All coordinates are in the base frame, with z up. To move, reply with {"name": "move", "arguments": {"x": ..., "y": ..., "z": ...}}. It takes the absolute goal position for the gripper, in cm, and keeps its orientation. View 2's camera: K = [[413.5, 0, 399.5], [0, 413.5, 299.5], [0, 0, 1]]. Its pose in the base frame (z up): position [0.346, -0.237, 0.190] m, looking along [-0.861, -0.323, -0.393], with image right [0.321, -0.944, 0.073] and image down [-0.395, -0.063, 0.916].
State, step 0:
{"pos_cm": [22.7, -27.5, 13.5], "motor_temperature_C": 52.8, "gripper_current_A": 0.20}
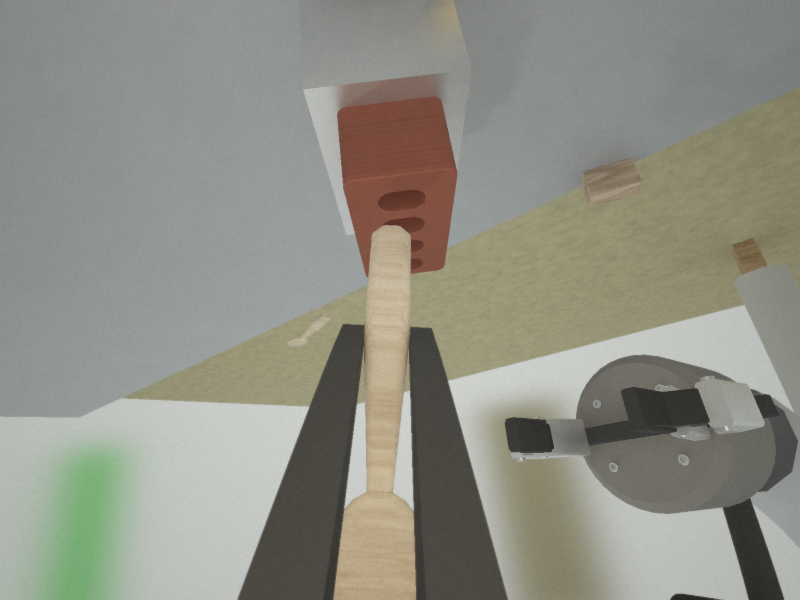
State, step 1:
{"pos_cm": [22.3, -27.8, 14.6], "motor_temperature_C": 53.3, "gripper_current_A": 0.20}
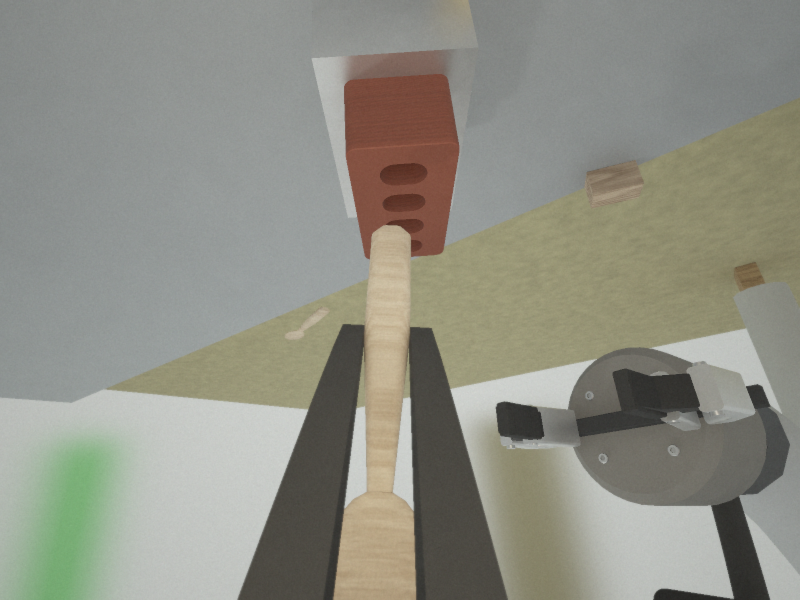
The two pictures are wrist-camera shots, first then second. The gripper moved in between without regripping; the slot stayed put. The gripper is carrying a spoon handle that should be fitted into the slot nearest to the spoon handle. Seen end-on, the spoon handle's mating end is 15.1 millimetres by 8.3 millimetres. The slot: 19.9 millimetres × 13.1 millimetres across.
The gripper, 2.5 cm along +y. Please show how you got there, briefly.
Now at [22.3, -27.8, 14.6]
Move by [0.0, 2.5, 0.0]
x: 22.3 + 0.0 = 22.3
y: -27.8 + 2.5 = -25.3
z: 14.6 + 0.0 = 14.6
=> {"name": "move", "arguments": {"x": 22.3, "y": -25.3, "z": 14.6}}
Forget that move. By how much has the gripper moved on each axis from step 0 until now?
[-0.4, -0.3, 1.1]
